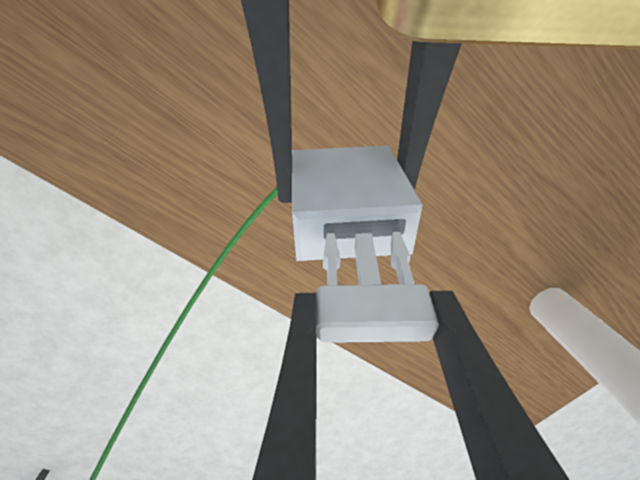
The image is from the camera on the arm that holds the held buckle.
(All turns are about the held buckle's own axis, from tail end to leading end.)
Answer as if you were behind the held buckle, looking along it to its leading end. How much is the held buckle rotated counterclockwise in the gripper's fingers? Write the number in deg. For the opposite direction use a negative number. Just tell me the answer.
0
